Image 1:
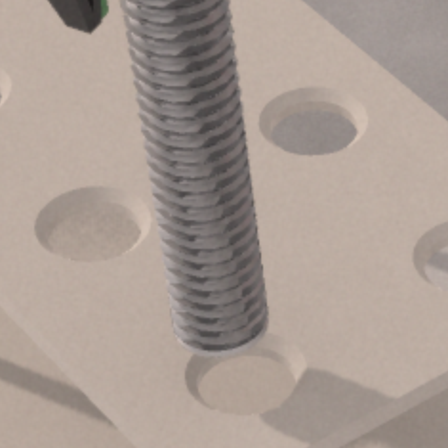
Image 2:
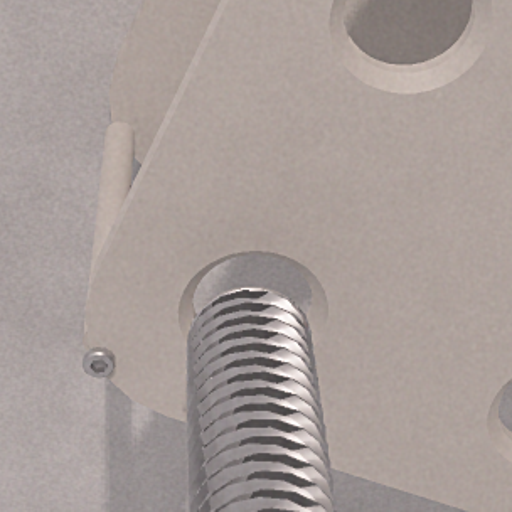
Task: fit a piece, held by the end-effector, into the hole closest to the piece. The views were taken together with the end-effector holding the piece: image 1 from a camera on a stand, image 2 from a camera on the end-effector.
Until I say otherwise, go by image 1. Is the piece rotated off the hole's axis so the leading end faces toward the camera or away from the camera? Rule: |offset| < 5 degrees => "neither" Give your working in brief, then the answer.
Leading end at (221, 328)
50 mm back along its center line: (186, 80)
If it were straight, that would be at (202, 89)
The difference has a component of 10.1 px away from the camera
At about 4.11 px/mm, that's 10.1 / 4.11 = 2.5 mm
Its tail end leans asin(2.5 / 50) = 3° that way, so its leading end points toward the camera
Answer: neither
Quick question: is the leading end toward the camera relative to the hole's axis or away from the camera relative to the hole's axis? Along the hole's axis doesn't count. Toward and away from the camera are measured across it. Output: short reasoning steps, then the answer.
Image 1: leading end at (221, 328), hole at (246, 372)
Image 2: leading end at (248, 336), hole at (253, 313)
Let g be the gap along the axis, d the offset away from image 1's camera, and s the offset to the right in image 1
s ≈ -3.4 mm
In image 1 it looks 7.5 mm out along the axis: 0.71 g + 0.7 d = 7.5
In image 2 it looks 2.8 mm out along the axis: 0.6 g - 0.43 d + 0.68 s = 2.8
Solving: g = 9.4 mm, d = 1.2 mm
Answer: away
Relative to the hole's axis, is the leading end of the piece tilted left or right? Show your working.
Leading end at (221, 328)
50 mm back along its center line: (186, 80)
If it were straight, that would be at (202, 89)
The difference has a component of 14.4 px left
At about 6.72 px/mm, that's 14.4 / 6.72 = 2.1 mm
Its tail end leans asin(2.1 / 50) = 2° that way, so its leading end points right
Answer: right
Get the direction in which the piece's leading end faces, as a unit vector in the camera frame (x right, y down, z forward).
[-0.02, 0.77, 0.64]
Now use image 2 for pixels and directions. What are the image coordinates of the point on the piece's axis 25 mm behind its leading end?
(259, 464)
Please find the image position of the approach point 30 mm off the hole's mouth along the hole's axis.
(262, 472)
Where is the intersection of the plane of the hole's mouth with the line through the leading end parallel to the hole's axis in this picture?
(246, 292)
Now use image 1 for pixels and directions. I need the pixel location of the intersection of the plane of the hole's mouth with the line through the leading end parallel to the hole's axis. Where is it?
(225, 369)
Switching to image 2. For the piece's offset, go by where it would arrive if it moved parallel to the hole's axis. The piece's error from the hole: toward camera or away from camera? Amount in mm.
Toward camera, 3.5 mm.
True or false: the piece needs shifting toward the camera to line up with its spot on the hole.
False
